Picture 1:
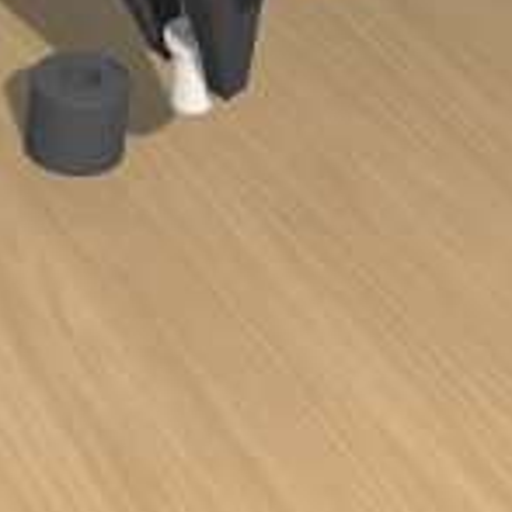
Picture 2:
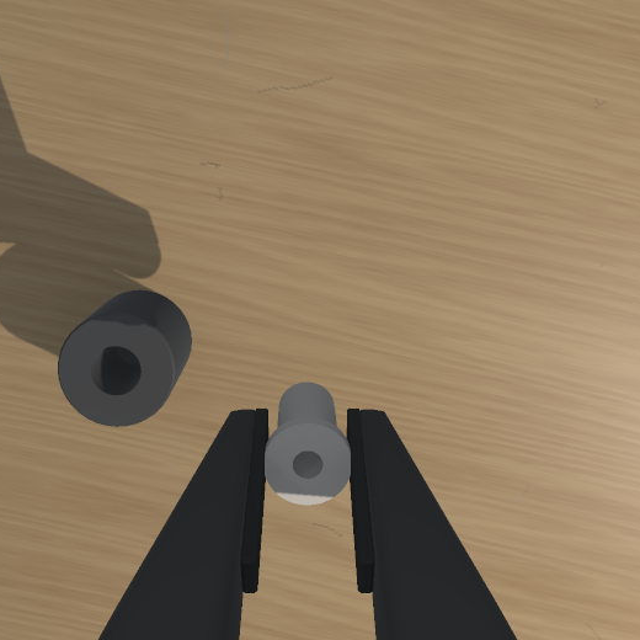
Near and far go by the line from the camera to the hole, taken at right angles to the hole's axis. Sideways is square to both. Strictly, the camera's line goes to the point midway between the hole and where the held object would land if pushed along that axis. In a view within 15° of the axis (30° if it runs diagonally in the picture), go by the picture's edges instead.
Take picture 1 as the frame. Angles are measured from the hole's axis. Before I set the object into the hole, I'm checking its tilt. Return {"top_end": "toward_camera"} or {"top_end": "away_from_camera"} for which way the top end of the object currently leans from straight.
{"top_end": "toward_camera"}
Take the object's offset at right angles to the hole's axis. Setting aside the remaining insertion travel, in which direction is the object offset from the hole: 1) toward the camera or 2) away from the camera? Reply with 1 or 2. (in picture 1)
1
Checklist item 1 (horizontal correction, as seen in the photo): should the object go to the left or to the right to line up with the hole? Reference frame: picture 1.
Left
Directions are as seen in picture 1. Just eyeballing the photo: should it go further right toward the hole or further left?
It should go further left.
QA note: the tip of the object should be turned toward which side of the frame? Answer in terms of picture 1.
Left
